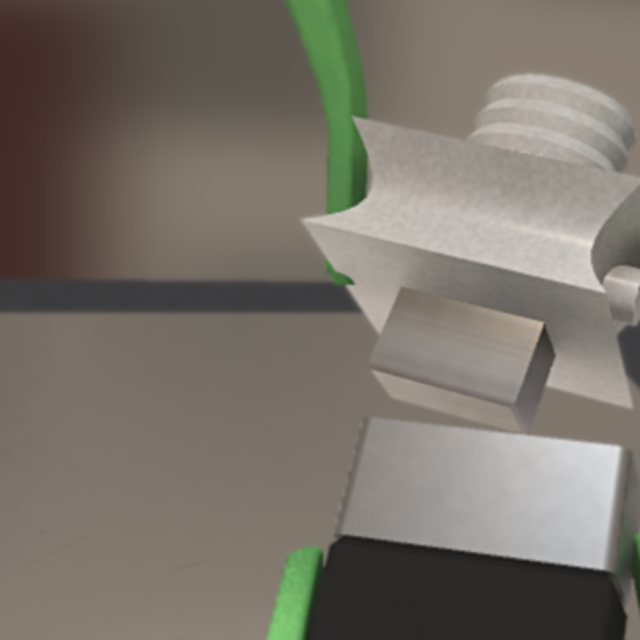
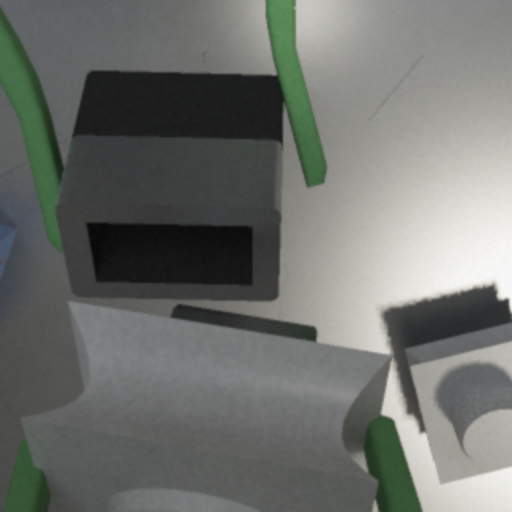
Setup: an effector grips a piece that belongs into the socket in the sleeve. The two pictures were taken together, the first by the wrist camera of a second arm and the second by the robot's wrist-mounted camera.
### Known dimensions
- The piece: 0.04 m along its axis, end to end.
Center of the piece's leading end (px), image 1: [447, 402]
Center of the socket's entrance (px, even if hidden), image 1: [508, 460]
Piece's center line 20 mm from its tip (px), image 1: [509, 246]
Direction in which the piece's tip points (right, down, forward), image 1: [-0.31, 0.84, -0.46]
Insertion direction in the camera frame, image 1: [-0.15, 0.86, -0.49]
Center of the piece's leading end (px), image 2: [246, 335]
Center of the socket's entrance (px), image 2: [172, 254]
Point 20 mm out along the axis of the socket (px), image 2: [154, 403]
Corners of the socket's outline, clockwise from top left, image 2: [85, 222], [252, 226], [252, 285], [96, 282]
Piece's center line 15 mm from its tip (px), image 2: [218, 450]
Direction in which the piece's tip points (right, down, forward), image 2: [0.16, -0.68, 0.72]
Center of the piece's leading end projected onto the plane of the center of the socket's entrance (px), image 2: [248, 286]
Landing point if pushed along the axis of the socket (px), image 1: [433, 467]
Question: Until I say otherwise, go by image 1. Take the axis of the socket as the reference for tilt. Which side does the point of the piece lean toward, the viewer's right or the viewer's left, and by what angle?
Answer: The viewer's left, 9°
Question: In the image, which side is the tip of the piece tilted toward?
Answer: Left
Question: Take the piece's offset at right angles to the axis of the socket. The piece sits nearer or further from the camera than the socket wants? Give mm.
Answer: Further, 8.2 mm.
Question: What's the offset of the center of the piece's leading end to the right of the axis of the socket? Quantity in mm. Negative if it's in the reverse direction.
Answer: -7.5
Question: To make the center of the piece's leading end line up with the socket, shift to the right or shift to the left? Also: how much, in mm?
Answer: 7.5 mm right
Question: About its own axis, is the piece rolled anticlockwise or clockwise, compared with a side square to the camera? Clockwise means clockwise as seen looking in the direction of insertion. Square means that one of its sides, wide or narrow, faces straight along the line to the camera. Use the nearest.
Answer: Clockwise
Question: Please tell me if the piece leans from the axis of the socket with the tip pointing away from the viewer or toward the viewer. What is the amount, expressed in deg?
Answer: 2 degrees away
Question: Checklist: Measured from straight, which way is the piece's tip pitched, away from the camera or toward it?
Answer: The tip is pitched 2° away from the camera.
